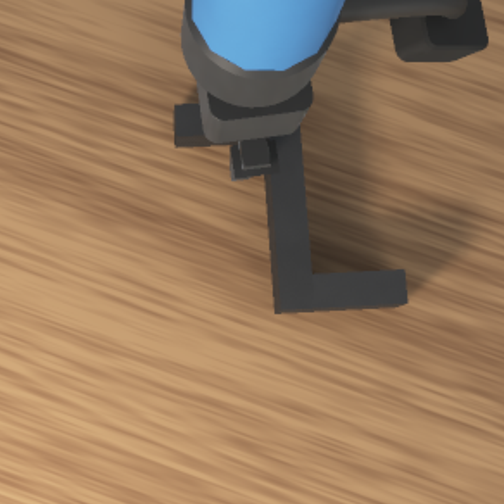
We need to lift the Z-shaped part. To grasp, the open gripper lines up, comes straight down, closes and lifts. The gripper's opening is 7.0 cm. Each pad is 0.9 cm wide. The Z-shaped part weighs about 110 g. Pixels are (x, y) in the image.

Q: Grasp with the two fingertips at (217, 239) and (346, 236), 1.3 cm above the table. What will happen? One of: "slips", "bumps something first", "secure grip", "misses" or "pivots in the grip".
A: secure grip
